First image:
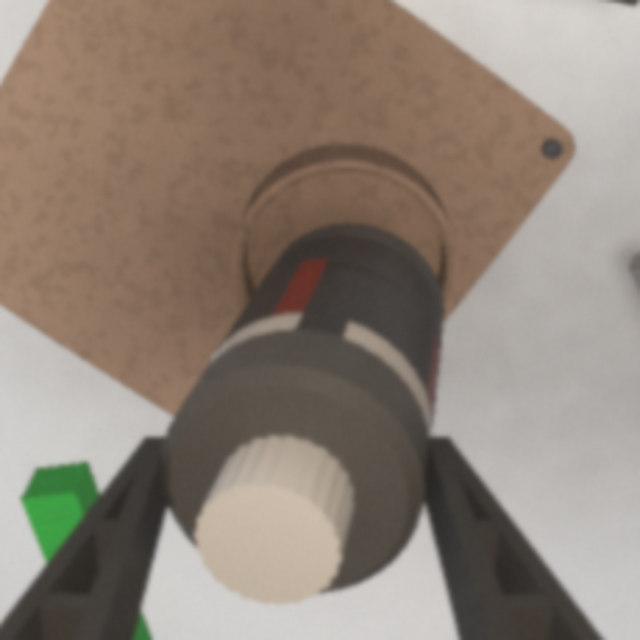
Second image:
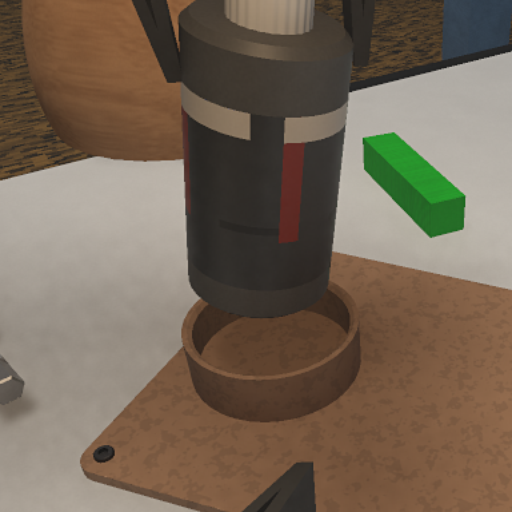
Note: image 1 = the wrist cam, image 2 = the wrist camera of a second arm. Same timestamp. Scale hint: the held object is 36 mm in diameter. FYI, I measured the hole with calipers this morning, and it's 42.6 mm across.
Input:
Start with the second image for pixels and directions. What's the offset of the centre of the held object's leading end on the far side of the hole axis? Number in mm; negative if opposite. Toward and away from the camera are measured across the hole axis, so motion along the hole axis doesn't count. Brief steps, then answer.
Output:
The second image: leading end at (260, 281), hole at (272, 320)
The first image: leading end at (353, 308), hole at (345, 273)
Let g be the gap along the axis, d the offset away from the second image's camera, and s the offset to the right in the second image
s ≈ -1.6 mm
In the second image it looks 11.0 mm out along the axis: 0.78 g + 0.62 d = 11.0
In the first image it looks 6.9 mm out along the axis: 0.36 g + 0.93 d - 0.06 s = 6.9
Solving: g = 12.0 mm, d = 2.7 mm
Answer: +2.7
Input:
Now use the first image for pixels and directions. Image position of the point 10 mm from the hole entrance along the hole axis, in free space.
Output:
(345, 291)
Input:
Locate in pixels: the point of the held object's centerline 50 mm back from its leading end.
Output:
(310, 429)
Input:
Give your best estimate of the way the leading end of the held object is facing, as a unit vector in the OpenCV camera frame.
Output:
[0.21, -0.28, 0.94]
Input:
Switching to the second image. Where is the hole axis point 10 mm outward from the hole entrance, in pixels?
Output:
(268, 291)
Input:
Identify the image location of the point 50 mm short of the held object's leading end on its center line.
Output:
(266, 104)
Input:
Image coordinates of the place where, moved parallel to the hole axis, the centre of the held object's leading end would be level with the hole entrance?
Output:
(265, 315)
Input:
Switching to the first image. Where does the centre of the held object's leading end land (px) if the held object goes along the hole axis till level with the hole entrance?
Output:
(352, 286)
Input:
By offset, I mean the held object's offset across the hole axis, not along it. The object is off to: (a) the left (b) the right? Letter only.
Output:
b
